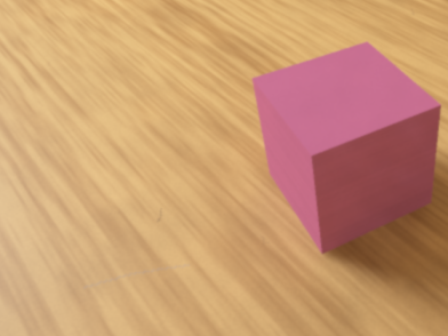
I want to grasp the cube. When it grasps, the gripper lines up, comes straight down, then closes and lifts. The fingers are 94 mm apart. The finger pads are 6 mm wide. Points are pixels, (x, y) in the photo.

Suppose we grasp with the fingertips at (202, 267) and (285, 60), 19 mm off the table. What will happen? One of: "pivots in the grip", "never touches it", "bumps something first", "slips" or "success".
slips
